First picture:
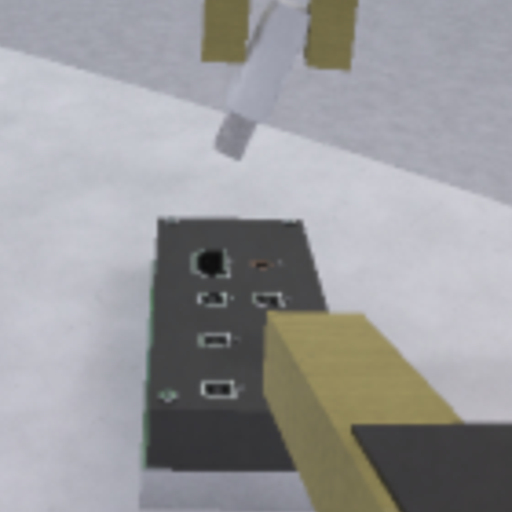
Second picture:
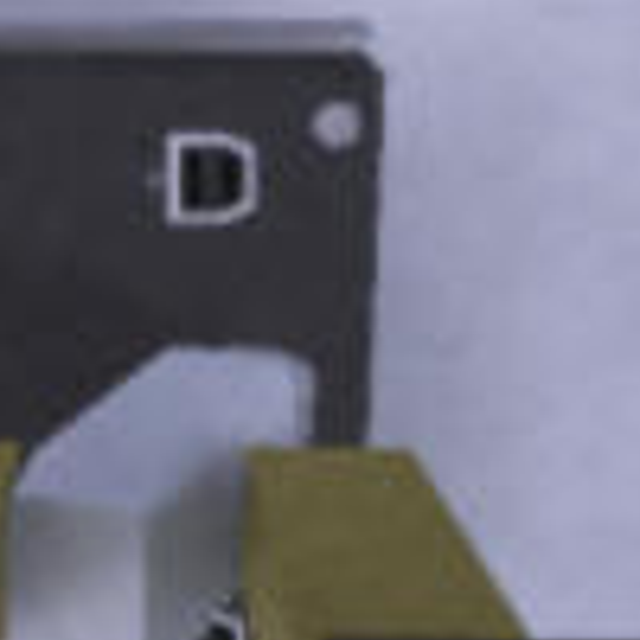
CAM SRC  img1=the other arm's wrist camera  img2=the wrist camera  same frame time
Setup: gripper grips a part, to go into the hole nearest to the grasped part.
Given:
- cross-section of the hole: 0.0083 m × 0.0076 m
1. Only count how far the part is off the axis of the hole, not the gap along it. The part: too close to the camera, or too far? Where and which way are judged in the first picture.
Too far

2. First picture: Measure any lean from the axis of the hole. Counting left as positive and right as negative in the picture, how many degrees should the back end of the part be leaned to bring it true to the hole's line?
22°

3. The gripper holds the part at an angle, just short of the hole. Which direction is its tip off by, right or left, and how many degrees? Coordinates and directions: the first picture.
Left, 22 degrees
